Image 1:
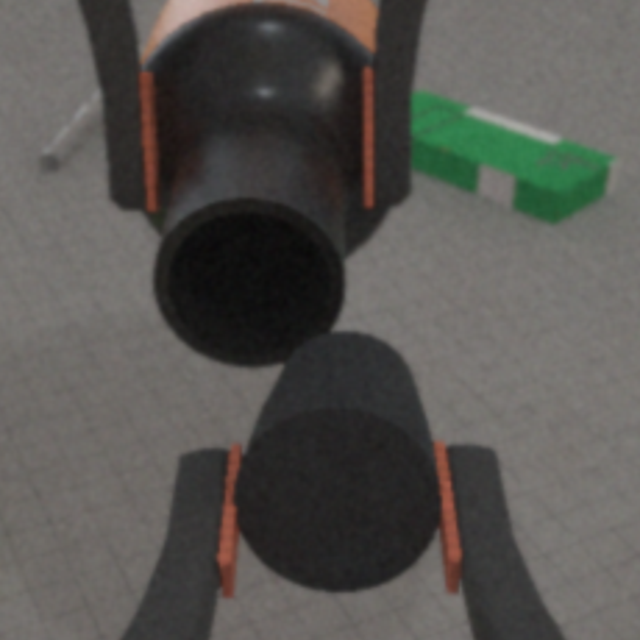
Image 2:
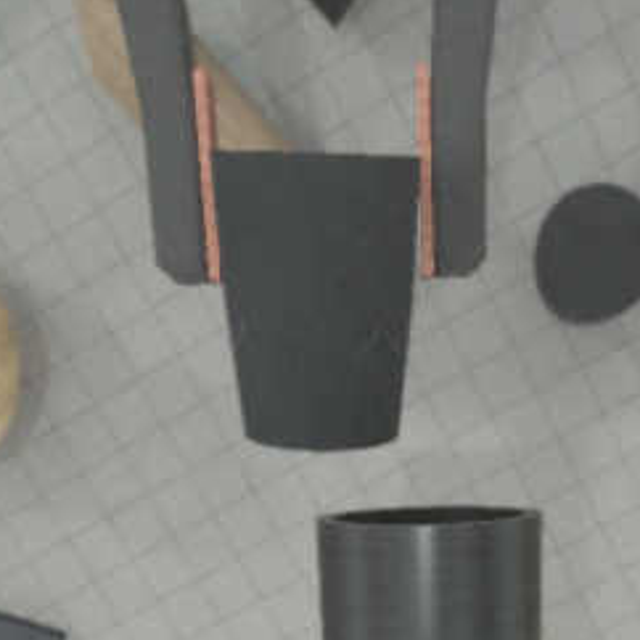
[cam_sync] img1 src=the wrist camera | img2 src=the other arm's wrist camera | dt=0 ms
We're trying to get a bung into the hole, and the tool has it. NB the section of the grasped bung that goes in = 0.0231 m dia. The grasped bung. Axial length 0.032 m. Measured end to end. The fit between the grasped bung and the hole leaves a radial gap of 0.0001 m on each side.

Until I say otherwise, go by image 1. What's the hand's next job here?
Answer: Tilt the bung's rear end 4° right and 11° farther from the camera, pivoting on its leading end. Move the bung 14.4 mm left and 11.8 mm closer to the camera. Then guide it straight in.
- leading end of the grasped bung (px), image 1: (346, 396)
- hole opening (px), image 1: (249, 287)
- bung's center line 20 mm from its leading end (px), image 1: (341, 458)
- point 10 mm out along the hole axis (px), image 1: (245, 322)
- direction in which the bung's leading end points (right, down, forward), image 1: [0.05, -0.41, 0.91]
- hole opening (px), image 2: (428, 514)
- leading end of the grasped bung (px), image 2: (322, 433)
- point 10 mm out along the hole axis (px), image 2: (426, 429)
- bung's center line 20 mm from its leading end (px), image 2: (318, 266)
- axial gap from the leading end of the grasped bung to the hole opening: 9.6 mm
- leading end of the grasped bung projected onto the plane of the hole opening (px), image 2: (326, 509)
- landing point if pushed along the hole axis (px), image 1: (345, 360)
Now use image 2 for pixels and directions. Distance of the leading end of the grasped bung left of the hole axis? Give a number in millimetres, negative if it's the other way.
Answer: +13.0
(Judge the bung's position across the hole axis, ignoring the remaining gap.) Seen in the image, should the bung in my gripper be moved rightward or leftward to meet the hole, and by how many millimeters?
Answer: Rightward, 13.0 mm
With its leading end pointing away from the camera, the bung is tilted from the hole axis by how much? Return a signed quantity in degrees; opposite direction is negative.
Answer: +11
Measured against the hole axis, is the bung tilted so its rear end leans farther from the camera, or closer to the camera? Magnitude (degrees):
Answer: 11° closer
